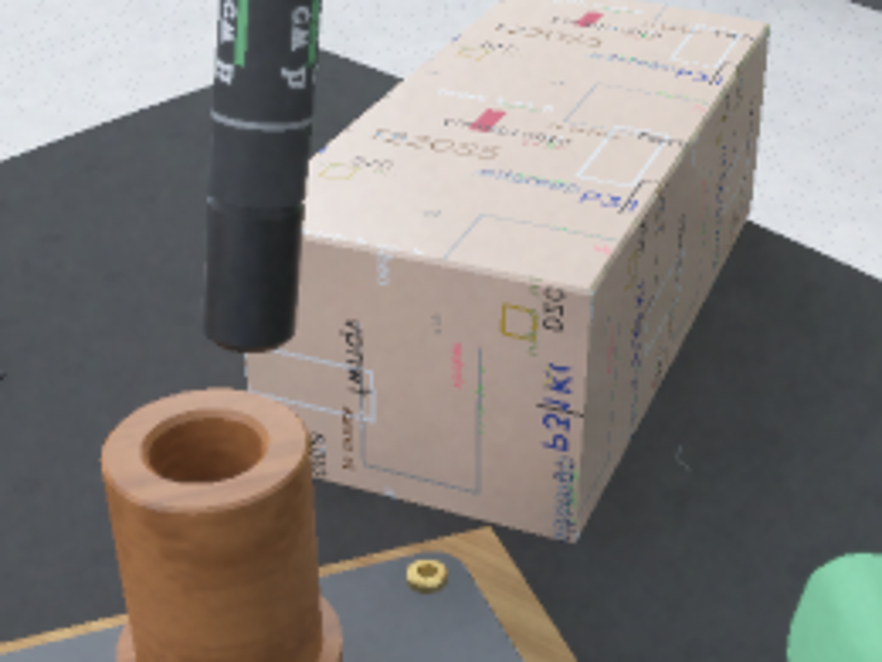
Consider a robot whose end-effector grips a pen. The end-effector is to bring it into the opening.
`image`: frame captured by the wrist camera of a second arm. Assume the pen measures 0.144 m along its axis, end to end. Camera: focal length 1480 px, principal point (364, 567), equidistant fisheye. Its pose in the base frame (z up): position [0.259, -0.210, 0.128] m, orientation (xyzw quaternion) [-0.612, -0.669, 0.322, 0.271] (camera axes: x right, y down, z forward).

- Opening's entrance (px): (204, 444)
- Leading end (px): (247, 338)
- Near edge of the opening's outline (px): (207, 479)
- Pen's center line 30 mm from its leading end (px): (268, 25)
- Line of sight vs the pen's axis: 66.8°
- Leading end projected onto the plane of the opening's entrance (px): (256, 429)

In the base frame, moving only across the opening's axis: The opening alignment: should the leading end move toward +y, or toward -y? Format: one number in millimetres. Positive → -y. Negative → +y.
4.6

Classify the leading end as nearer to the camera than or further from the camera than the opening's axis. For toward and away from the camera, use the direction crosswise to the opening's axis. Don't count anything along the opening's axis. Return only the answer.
Further

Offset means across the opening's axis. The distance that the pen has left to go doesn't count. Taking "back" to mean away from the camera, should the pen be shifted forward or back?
forward

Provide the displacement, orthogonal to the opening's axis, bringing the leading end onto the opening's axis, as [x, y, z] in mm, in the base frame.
[2.9, -4.6, 0.0]

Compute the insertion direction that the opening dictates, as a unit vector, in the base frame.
[0.00, 0.00, -1.00]

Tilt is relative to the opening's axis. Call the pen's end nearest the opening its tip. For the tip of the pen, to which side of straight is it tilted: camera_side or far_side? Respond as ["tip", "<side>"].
["tip", "camera_side"]

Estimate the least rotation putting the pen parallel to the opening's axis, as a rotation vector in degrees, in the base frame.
[6, 9, 0]

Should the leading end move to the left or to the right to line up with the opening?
Left

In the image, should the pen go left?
Yes

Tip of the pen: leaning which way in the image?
Left

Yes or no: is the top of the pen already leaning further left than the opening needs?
no
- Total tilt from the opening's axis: 11.0°
